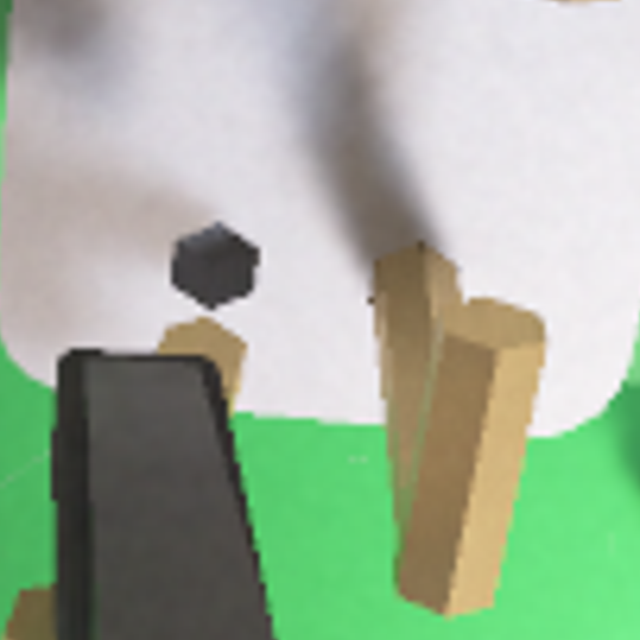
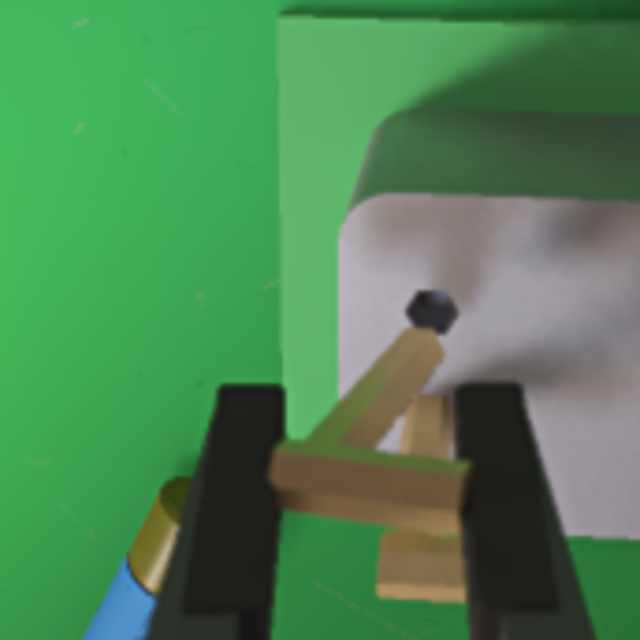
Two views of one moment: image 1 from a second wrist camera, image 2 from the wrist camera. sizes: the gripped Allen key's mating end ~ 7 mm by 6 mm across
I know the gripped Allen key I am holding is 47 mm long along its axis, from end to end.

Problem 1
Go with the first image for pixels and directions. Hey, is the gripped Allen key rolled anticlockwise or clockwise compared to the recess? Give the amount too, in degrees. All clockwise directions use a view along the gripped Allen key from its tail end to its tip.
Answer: 0°
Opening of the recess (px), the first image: [214, 267]
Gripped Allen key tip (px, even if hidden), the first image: [205, 350]
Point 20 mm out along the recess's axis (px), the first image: [209, 394]
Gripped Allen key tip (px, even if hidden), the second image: [420, 350]
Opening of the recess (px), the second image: [431, 312]
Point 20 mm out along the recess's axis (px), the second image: [421, 382]
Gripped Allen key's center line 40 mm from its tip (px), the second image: [324, 464]
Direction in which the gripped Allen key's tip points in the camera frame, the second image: [0.25, -0.13, 0.96]
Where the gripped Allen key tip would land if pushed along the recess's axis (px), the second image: [426, 309]
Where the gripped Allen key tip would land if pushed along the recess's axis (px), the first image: [208, 275]
